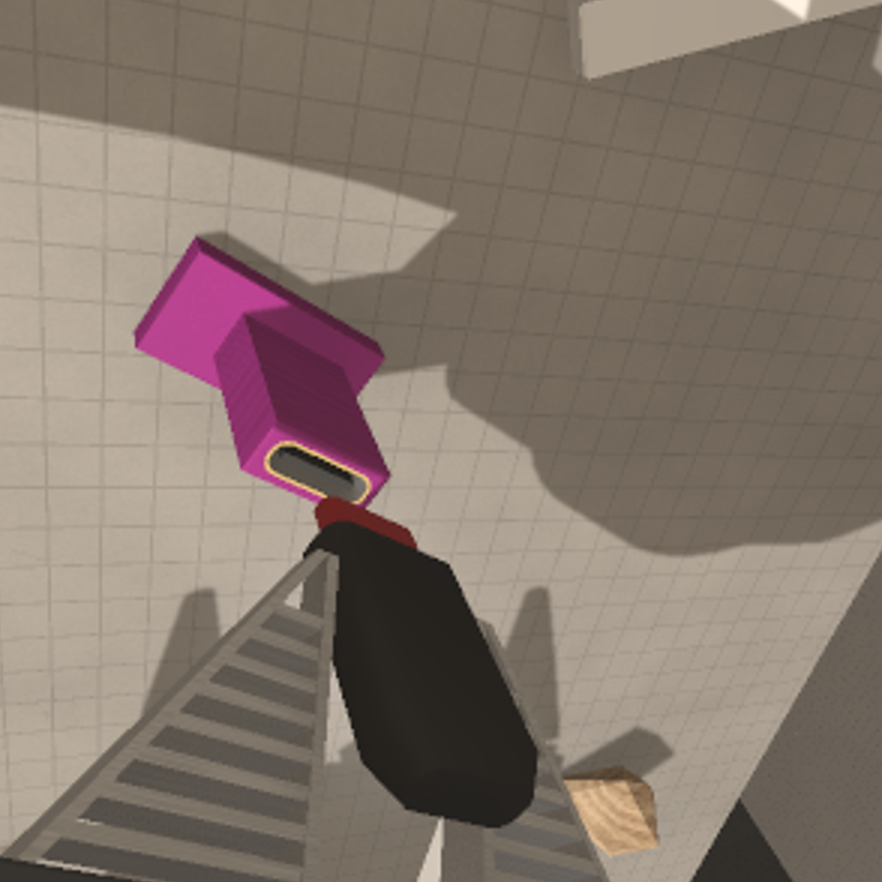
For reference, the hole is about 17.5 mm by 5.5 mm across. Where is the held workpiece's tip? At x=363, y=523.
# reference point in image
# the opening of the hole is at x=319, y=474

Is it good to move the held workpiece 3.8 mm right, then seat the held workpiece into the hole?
No. That move goes the wrong way. Move the held workpiece 3.8 mm left. Then slide it straight in.
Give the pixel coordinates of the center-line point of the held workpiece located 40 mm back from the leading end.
x=443, y=730
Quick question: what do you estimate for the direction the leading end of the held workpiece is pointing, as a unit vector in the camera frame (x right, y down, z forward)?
[-0.33, -0.58, 0.74]
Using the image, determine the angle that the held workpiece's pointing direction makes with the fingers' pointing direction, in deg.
25°
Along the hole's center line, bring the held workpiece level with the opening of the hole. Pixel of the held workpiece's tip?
x=342, y=468
